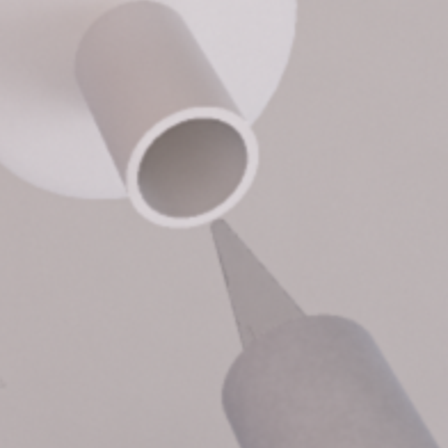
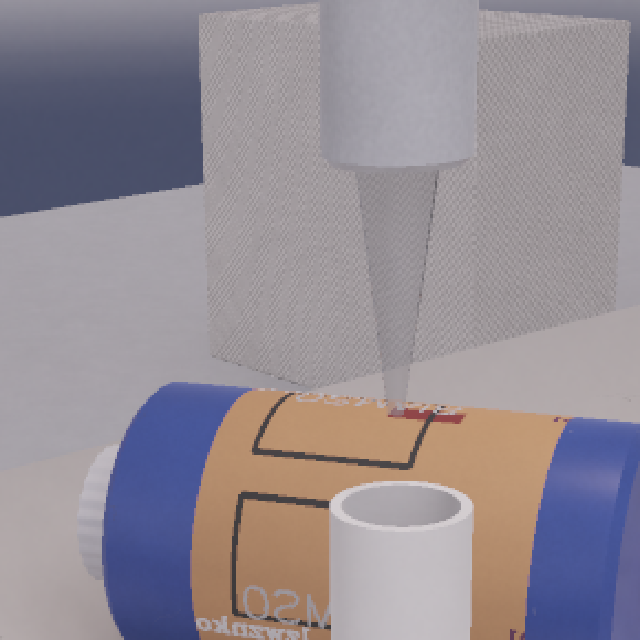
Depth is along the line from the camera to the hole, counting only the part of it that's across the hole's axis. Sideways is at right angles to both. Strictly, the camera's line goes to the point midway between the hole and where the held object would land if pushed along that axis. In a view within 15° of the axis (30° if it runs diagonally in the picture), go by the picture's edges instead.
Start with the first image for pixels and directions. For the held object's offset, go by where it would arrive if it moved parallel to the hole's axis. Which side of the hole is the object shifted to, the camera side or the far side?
The far side, 0.8 mm.

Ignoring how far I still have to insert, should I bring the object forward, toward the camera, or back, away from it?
I should bring it forward.

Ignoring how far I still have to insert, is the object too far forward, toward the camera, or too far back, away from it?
It's too far back.
